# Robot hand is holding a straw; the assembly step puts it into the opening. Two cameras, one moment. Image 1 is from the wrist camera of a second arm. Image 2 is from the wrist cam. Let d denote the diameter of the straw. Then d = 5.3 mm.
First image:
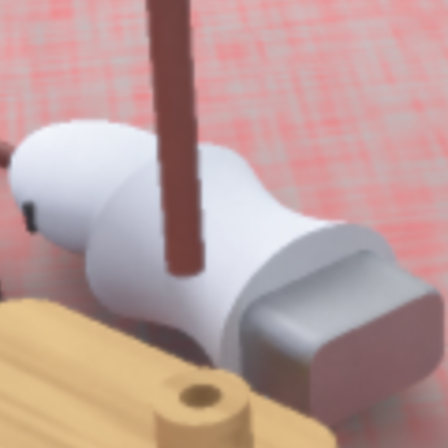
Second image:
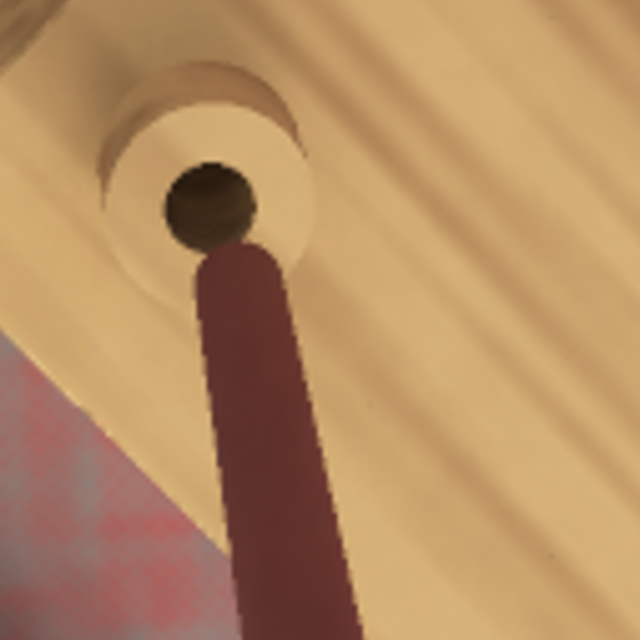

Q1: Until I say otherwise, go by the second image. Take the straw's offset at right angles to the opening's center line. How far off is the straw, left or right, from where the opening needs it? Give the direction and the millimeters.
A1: 0.6 mm right

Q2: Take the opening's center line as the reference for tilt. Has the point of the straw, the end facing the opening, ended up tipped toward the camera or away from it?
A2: Away from it

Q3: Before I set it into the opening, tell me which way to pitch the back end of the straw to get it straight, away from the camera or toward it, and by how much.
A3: Away from the camera by 2°

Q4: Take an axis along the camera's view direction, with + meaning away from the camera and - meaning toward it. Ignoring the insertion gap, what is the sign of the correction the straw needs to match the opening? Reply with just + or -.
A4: +

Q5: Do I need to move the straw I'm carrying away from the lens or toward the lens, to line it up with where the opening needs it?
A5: I need to move it away from the lens.
